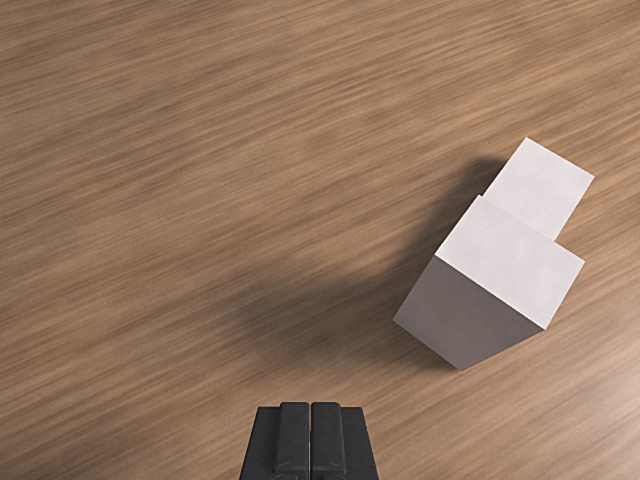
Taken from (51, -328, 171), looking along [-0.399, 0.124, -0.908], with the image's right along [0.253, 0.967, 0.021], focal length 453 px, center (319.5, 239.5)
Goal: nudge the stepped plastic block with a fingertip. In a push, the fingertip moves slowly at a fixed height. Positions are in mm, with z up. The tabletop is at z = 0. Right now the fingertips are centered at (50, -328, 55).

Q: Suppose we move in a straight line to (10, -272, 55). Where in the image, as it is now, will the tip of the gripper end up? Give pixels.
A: (464, 240)

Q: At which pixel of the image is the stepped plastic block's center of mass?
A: (489, 260)

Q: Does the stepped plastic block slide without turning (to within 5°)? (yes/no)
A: no

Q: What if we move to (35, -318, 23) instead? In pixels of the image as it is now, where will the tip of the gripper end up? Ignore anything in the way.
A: (328, 388)

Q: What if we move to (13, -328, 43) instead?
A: (278, 309)

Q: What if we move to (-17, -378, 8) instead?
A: (136, 291)
